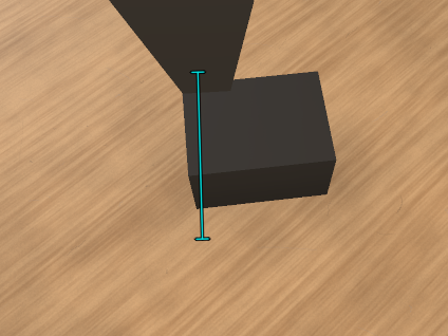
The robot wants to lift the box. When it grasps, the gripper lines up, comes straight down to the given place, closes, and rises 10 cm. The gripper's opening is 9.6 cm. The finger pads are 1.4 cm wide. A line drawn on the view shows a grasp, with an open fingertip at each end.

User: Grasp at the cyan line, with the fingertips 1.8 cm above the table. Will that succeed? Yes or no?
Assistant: Yes
